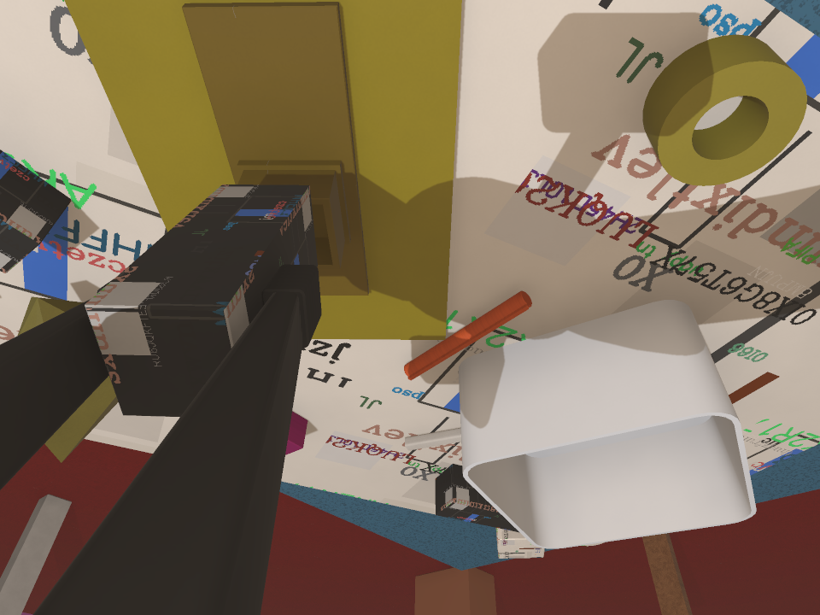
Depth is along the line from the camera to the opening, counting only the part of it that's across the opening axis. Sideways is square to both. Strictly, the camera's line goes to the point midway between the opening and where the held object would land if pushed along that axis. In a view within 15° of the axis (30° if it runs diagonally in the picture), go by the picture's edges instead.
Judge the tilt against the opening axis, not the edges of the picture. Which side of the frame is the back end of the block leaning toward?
Left

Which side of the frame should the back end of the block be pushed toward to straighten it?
Right

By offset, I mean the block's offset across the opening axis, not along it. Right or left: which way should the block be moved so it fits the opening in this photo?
right

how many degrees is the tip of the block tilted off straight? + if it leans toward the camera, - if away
-16°

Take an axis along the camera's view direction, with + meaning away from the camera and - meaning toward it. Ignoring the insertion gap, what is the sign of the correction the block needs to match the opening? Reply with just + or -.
+

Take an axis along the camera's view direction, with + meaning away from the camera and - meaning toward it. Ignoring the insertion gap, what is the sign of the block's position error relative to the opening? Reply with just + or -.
-
